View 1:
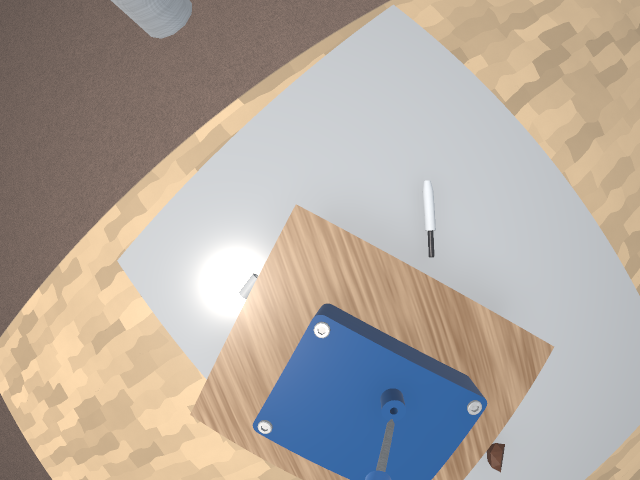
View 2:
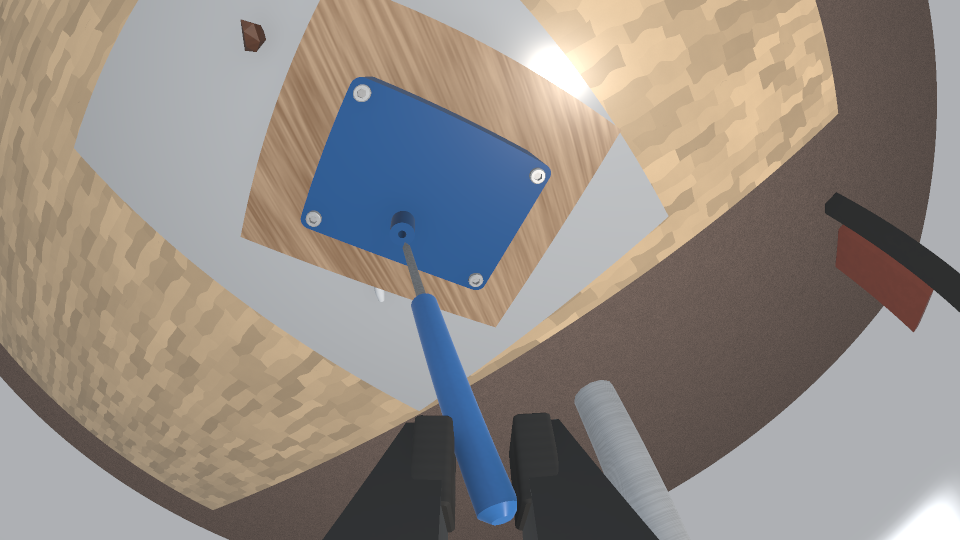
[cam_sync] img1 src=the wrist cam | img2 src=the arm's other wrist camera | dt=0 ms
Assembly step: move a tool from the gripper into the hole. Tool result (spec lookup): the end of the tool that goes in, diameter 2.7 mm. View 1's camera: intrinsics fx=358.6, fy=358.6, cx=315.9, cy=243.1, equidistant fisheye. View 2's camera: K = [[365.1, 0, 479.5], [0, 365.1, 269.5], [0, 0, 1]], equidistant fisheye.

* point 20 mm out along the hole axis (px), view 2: (400, 260)
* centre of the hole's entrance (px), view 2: (402, 234)
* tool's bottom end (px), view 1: (391, 419)
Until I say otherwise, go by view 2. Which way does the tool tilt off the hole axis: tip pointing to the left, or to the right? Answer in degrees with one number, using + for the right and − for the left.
-9
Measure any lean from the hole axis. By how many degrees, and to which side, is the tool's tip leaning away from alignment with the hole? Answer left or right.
9 degrees, left
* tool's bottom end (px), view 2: (405, 242)
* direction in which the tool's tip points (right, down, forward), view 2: [-0.31, -0.49, 0.82]
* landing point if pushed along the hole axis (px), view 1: (390, 410)
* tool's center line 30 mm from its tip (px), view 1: (382, 464)
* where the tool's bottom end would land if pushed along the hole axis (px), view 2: (405, 234)
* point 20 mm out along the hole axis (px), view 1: (397, 437)
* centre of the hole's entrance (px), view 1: (393, 411)
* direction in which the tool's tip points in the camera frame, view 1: [0.28, 0.00, 0.96]
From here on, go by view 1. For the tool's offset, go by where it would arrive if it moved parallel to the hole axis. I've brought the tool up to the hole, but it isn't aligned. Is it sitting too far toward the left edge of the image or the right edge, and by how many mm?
The left edge, 1.2 mm
